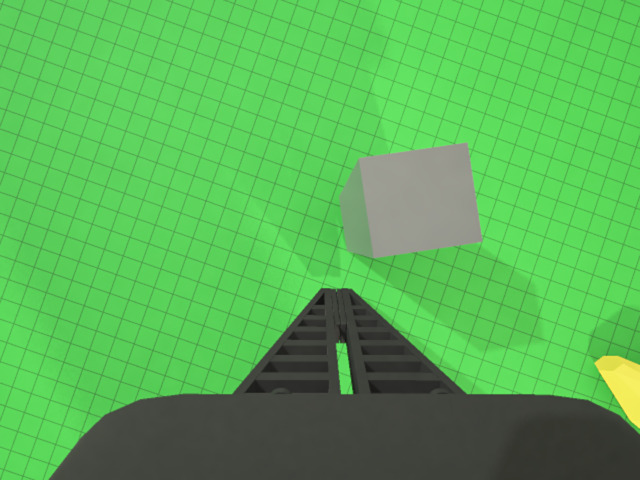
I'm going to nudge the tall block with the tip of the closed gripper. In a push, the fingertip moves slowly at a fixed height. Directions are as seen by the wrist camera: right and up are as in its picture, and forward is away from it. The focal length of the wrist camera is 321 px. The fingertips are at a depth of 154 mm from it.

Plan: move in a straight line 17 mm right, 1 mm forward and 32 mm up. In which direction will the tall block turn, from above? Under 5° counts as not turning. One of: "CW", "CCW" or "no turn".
CW

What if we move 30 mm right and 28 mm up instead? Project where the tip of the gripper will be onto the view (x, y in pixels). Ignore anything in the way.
(399, 239)
